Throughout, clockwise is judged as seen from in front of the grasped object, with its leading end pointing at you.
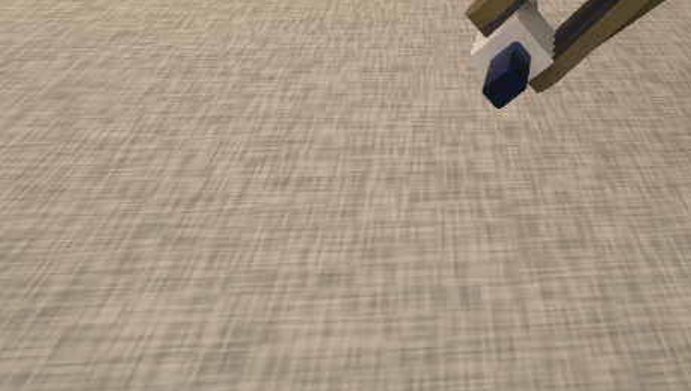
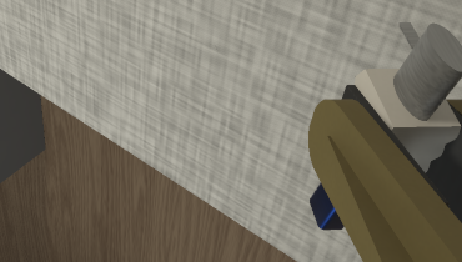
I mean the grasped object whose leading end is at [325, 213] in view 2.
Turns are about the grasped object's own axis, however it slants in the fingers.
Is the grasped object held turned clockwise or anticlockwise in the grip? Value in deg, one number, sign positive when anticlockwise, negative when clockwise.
-1.3
